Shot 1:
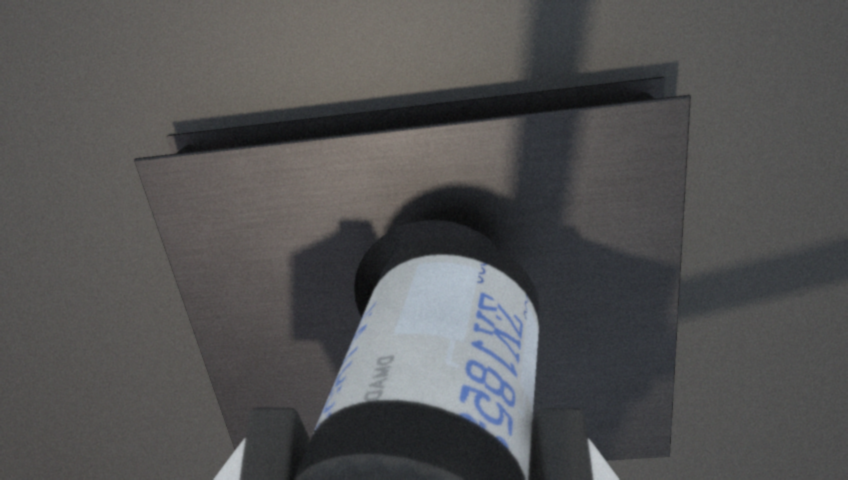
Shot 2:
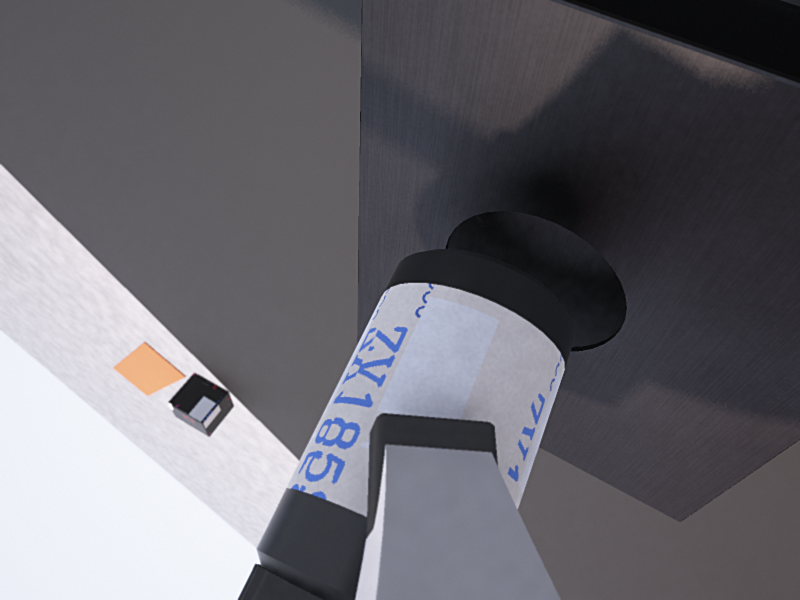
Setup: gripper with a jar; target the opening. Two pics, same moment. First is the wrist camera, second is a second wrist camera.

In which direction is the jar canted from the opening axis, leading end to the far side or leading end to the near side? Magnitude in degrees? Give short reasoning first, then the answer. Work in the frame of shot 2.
If it were straight, the jar would be seen about 54° from end-on
It's seen about 63° from end-on
Its back end leans 63 - 54 = 9° to the far side, so its leading end points to the near side
Final answer: 9° to the near side

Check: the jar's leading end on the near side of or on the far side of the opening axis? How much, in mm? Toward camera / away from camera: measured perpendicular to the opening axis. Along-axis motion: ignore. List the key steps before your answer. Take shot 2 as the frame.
Shot 2: leading end at (485, 300), opening at (530, 286)
Shot 1: leading end at (458, 299), opening at (434, 293)
Let g be the gap along the axis, d the offset away from shot 2's camera, and s the offset to the right in shot 2
s ≈ -6.9 mm
In shot 2 it looks 6.9 mm out along the axis: 0.78 g + 0.62 d + 0.02 s = 6.9
In shot 1 it looks 5.9 mm across the axis (right is positive): -1.0 d + 0.05 s = 5.9
Solving: g = 14.0 mm, d = -6.2 mm
Final answer: 6.2 mm to the near side

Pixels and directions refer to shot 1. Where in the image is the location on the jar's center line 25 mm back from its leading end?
(440, 373)

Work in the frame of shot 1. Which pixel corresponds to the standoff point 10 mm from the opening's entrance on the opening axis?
(433, 314)

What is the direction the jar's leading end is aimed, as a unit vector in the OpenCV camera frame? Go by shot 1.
[0.20, -0.55, 0.81]

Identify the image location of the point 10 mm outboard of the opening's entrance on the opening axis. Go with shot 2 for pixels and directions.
(512, 318)

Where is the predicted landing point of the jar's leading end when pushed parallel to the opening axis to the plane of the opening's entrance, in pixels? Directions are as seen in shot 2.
(511, 256)

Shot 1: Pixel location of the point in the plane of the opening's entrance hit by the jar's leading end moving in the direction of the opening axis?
(457, 271)

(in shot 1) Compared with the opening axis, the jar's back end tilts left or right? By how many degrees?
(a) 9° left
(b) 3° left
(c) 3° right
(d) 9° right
a

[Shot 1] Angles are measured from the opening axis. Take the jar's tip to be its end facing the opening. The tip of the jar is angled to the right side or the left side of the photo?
It is angled to the right side.

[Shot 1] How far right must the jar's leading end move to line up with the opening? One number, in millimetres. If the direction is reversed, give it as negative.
-6.1
